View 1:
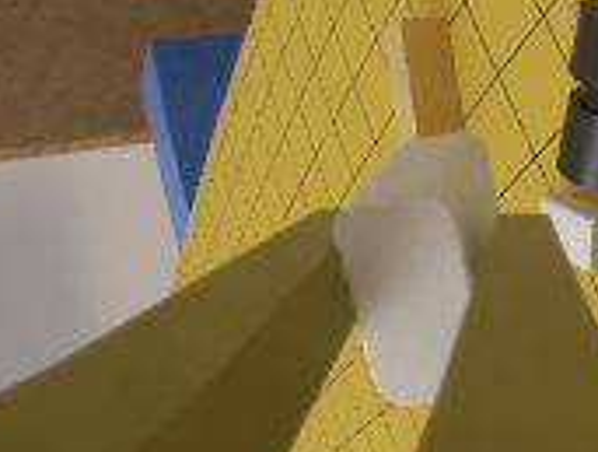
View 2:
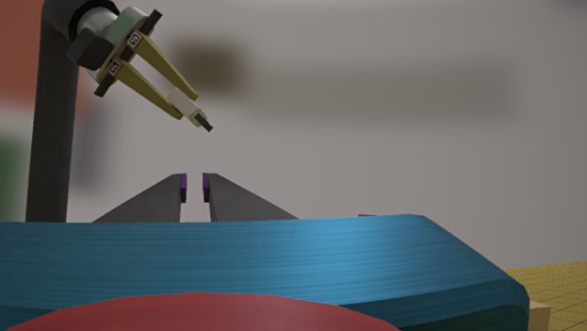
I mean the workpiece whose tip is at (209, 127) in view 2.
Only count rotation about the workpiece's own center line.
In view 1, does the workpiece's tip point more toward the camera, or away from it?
Away
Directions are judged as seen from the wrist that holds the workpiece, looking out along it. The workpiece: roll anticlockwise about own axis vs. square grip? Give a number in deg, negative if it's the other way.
12
